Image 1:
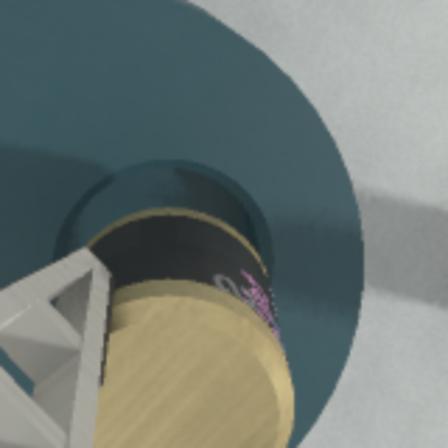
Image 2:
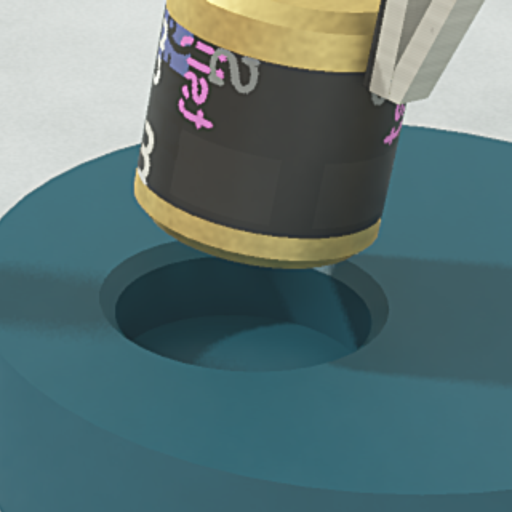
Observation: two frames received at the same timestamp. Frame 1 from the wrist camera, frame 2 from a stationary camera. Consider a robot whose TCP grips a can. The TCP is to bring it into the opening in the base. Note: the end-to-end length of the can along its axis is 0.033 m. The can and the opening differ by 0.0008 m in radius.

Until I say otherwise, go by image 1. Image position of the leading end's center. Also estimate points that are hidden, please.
(168, 297)

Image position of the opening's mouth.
(164, 267)

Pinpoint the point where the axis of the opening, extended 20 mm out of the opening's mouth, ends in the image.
(183, 319)

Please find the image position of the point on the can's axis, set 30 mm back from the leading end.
(168, 407)

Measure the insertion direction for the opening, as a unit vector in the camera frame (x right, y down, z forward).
[-0.14, -0.22, 0.97]

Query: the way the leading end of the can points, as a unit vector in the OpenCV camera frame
[0.00, -0.27, 0.96]

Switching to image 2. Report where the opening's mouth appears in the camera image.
(244, 300)

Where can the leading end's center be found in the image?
(253, 222)

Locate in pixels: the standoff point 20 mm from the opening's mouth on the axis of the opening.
(251, 156)

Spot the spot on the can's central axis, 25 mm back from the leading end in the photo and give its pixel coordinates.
(290, 32)

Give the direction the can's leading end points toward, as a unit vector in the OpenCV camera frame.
[-0.16, 0.88, 0.44]

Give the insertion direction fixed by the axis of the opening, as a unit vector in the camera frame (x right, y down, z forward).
[-0.03, 0.87, 0.50]

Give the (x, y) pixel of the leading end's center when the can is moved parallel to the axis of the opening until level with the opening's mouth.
(249, 297)

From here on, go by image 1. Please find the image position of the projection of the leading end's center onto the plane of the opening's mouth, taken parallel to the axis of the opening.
(159, 271)

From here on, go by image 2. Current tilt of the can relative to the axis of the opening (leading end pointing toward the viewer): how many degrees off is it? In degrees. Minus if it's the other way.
4

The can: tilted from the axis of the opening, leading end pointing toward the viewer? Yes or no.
Yes

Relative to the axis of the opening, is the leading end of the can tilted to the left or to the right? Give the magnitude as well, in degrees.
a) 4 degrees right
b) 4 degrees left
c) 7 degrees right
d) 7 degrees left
d

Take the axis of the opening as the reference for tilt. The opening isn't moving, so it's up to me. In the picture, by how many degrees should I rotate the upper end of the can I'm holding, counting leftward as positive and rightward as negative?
7°

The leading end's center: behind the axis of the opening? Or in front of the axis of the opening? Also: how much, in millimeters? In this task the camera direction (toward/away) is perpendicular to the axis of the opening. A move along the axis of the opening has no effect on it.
Behind, 0.8 mm

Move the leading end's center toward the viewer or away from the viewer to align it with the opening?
Toward

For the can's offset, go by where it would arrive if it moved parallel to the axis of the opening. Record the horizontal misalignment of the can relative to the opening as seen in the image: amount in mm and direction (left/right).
0.7 mm right

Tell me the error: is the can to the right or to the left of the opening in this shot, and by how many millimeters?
To the right, 0.7 millimeters
